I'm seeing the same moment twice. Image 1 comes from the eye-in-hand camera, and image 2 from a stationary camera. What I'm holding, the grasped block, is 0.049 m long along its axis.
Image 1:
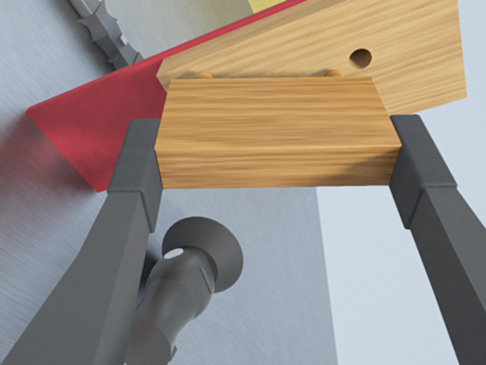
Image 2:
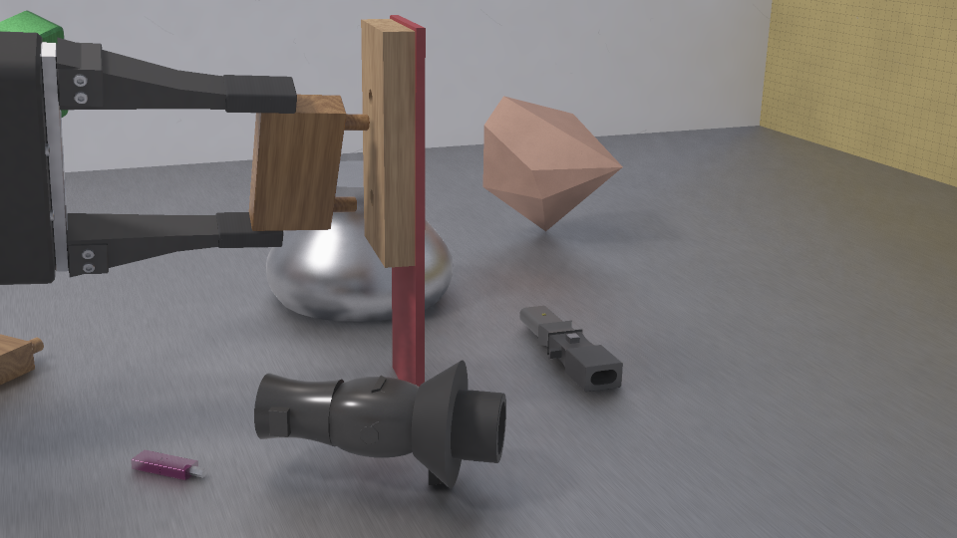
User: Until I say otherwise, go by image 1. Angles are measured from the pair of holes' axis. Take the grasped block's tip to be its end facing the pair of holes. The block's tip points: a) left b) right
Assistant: a
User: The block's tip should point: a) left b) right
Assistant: b
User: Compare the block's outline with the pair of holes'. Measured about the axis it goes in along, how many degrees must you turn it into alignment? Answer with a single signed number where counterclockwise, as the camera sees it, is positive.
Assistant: +23 degrees
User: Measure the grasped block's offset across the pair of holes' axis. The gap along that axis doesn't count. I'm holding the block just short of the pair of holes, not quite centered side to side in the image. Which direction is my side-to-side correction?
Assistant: Rightward.
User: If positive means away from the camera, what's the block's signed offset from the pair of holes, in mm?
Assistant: -3 mm
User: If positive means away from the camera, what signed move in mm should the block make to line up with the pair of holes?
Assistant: +3 mm
